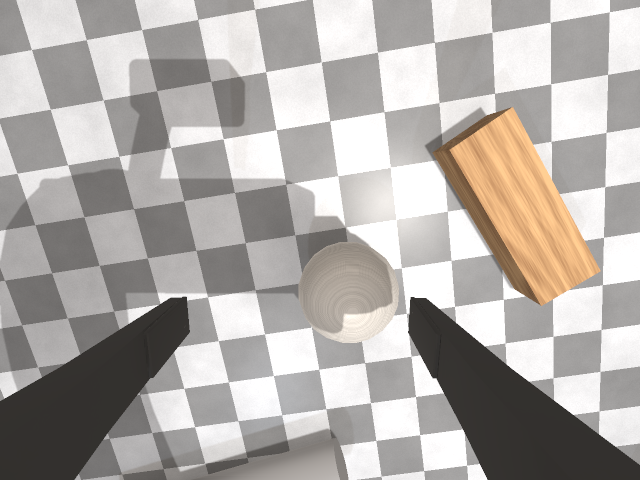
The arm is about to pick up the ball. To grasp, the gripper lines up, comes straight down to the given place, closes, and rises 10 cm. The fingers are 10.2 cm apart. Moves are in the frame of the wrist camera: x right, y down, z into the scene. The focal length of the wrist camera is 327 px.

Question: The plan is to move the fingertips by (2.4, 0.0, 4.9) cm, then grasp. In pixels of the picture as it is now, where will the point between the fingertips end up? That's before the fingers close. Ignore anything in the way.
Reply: (343, 296)

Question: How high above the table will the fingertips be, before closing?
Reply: 3.4 cm

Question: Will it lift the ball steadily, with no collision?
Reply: Yes.

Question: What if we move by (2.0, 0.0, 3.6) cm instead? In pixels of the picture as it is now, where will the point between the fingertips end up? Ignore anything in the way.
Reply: (337, 300)

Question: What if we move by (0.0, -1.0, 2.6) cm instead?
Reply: (301, 284)

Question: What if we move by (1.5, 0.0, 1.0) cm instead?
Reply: (330, 309)

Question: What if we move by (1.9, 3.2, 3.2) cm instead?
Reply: (337, 358)

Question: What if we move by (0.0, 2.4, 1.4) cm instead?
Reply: (300, 354)

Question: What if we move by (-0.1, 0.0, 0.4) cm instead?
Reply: (298, 312)

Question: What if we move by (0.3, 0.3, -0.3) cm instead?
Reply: (304, 322)
